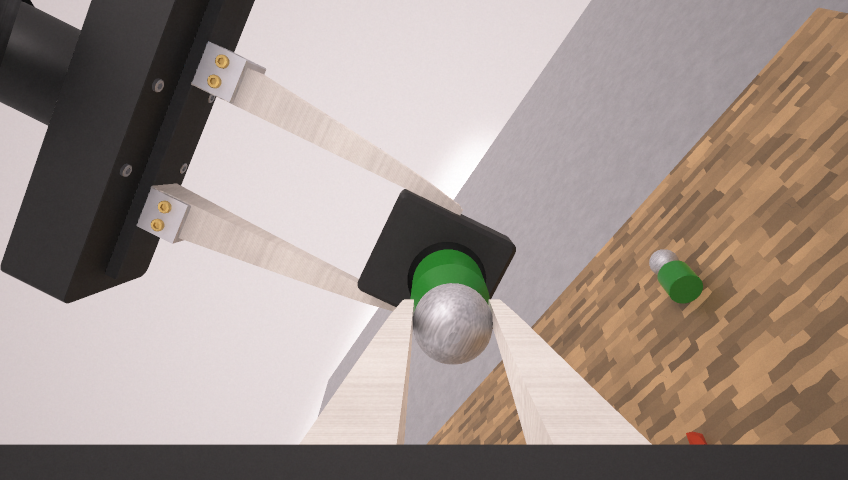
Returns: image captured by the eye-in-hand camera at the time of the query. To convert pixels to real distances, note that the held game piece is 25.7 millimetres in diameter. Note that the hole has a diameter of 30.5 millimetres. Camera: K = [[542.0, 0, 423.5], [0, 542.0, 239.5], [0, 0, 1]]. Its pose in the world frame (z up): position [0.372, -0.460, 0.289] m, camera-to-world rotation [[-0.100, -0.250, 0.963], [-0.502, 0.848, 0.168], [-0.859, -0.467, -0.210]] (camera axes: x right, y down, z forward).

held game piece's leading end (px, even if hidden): (447, 283)
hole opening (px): (446, 280)
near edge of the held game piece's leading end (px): (443, 250)
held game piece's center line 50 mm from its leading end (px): (453, 331)
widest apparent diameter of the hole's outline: 79 px
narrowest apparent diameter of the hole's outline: 76 px
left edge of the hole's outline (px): (407, 285)
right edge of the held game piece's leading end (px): (481, 279)
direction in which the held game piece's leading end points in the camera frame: [0.01, -0.18, 0.98]
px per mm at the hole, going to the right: 2.6
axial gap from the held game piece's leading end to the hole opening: 10.9 mm
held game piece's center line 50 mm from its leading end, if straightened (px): (453, 332)
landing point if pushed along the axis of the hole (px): (446, 275)
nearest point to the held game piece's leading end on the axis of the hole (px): (447, 288)
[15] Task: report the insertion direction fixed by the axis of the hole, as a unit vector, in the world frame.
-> [0.99, 0.00, -0.13]
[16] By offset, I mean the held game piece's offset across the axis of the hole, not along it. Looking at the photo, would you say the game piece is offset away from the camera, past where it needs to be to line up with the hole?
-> No
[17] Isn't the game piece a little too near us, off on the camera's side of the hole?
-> Yes
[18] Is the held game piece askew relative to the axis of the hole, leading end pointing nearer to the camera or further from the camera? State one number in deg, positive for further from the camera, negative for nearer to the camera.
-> 0
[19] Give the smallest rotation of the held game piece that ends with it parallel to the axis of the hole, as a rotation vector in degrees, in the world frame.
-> [0, 0, 0]
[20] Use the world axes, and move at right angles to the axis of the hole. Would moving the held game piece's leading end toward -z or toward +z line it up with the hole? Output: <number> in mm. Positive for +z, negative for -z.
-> -0.9
